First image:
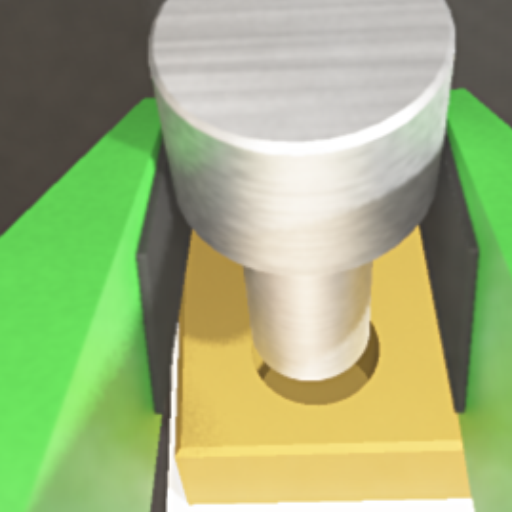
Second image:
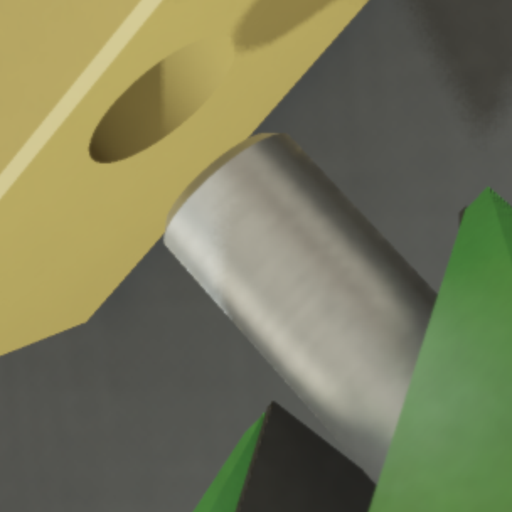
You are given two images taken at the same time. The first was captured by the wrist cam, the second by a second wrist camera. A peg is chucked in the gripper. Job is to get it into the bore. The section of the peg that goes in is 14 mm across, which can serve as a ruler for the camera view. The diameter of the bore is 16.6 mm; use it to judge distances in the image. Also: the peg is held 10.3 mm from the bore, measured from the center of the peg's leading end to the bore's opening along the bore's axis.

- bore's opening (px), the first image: (315, 347)
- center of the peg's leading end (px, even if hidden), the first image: (310, 332)
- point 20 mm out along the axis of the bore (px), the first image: (313, 260)
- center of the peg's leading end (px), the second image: (220, 180)
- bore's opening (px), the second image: (164, 100)
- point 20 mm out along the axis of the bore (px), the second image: (308, 260)
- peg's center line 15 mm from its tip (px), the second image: (336, 308)
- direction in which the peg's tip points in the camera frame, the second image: [-0.69, -0.70, 0.20]
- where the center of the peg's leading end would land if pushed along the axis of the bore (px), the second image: (145, 97)
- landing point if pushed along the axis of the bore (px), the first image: (311, 373)
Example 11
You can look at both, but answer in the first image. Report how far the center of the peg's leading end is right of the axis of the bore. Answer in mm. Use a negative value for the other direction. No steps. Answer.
-0.6
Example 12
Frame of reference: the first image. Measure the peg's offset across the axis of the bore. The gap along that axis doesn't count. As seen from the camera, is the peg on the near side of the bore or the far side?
near
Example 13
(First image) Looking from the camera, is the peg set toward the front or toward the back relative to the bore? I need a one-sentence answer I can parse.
It is set toward the front.
